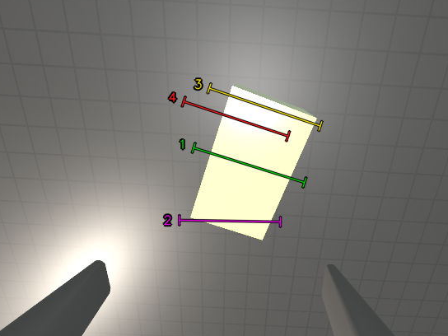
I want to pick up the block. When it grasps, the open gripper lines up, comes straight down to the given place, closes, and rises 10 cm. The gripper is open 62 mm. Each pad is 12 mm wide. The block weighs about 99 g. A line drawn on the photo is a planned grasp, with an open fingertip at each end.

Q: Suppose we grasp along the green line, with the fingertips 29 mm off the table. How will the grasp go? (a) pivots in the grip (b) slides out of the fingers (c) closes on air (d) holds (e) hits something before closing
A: d
